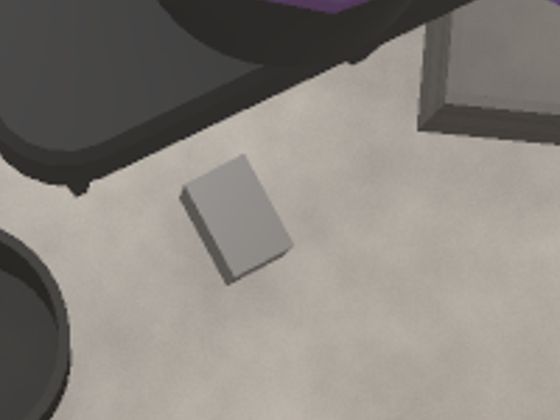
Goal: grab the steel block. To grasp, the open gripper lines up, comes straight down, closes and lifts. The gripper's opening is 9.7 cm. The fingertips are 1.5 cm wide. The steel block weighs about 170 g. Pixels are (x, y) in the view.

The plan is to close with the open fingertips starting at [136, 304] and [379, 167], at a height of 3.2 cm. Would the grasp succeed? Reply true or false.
false
